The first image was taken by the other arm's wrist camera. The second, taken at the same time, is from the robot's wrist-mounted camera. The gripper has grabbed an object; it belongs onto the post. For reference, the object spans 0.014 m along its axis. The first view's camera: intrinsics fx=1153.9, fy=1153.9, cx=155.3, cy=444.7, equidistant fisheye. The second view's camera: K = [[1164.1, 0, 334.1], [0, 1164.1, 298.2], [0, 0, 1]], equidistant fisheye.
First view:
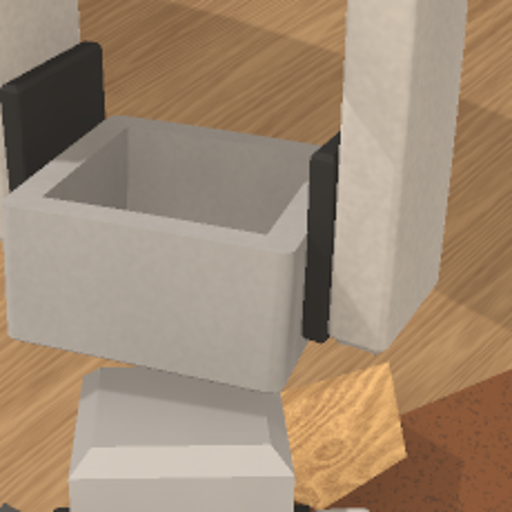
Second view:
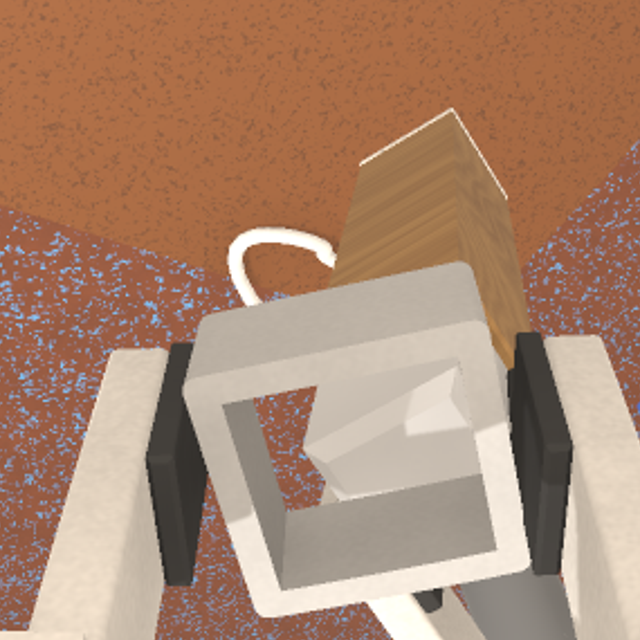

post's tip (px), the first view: [180, 403]
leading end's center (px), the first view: [185, 302]
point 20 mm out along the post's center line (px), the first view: [176, 196]
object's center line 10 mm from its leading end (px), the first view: [188, 212]
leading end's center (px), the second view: [362, 407]
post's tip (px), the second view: [424, 485]
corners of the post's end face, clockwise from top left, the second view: [325, 463], [449, 397], [521, 507], [400, 566]
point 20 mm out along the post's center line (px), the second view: [419, 591]
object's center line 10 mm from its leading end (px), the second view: [364, 458]
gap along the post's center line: 4.4 mm
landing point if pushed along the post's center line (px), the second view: [365, 389]
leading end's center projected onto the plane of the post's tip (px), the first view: [185, 342]
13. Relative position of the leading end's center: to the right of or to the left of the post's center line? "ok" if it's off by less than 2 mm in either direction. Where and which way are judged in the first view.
ok
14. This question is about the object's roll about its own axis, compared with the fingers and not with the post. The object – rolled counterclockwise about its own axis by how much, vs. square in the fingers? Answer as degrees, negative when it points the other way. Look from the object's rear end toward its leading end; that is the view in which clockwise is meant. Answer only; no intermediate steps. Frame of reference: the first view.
+11.0
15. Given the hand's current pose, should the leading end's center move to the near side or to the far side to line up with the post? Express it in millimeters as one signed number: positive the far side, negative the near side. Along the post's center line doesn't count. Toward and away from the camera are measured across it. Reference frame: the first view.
-13.2
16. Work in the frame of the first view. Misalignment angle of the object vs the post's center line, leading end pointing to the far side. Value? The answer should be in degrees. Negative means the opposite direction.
+4.8
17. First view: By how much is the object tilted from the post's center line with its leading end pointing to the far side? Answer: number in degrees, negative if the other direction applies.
+4.8
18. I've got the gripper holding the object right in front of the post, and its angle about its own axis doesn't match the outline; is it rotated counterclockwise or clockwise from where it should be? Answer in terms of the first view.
It's rotated 19.9° clockwise from where it should be.
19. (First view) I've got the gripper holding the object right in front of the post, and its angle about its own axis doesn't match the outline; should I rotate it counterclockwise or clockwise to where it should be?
Rotate it 19.9° counterclockwise.
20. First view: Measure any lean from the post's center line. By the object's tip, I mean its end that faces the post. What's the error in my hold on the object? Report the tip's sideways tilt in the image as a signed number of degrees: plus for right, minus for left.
-2.7°
